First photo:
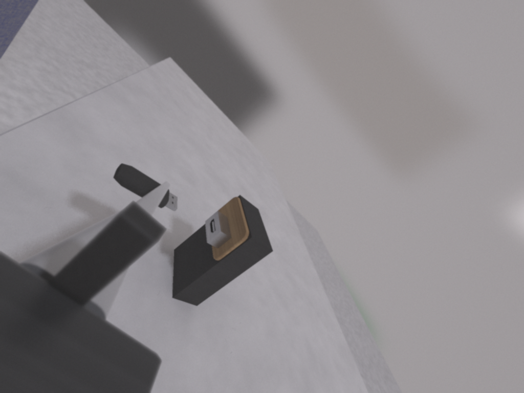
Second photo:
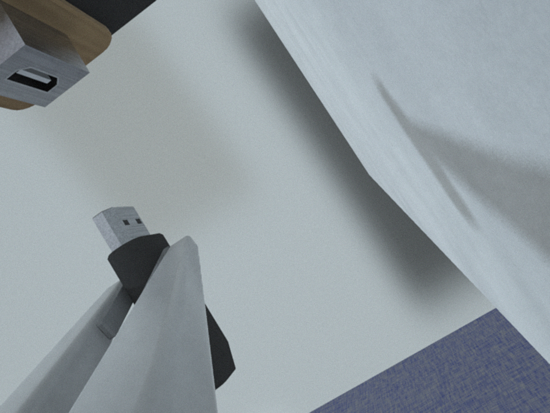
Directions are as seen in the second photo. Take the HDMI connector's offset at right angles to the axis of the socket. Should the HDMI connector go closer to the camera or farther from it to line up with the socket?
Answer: Farther
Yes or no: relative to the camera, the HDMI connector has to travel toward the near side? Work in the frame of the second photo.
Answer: No
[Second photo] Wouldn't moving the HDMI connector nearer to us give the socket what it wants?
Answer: No
